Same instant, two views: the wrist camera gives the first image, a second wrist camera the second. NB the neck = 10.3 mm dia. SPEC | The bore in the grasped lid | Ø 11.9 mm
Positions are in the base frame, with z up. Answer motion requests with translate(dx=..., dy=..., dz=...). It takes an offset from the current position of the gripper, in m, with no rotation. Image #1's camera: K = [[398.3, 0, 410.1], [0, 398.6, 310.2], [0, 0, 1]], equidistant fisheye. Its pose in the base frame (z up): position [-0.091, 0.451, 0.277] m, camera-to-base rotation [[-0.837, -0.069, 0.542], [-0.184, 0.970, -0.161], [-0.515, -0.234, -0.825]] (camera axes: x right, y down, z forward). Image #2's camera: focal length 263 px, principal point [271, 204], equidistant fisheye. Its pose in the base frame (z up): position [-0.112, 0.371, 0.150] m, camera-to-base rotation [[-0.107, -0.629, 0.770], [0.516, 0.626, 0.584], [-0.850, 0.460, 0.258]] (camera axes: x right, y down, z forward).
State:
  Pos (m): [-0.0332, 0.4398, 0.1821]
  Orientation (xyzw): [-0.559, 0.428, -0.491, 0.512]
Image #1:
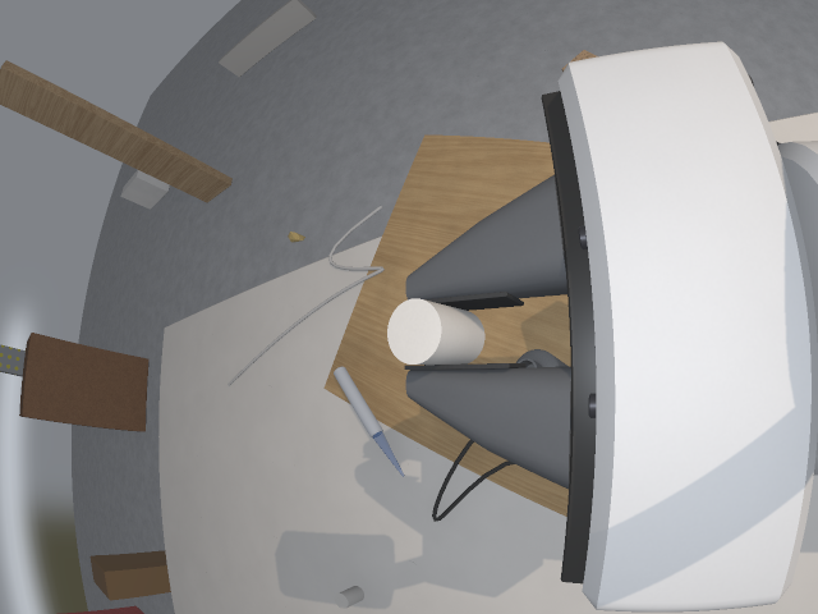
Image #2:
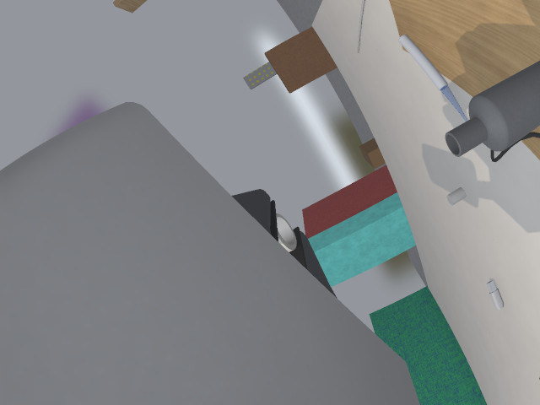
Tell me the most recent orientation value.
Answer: [-0.559, 0.428, -0.491, 0.512]
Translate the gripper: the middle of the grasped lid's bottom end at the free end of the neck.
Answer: translate(dx=-0.0003, dy=0.0016, dz=-0.0726)
